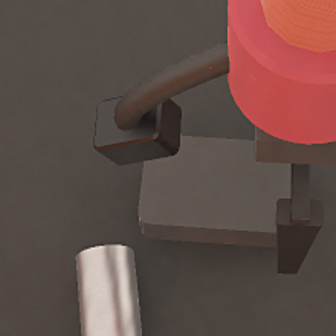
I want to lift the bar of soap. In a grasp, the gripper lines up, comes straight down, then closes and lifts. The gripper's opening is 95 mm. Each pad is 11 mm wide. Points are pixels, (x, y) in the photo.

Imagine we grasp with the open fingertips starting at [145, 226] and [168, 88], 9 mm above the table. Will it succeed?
No
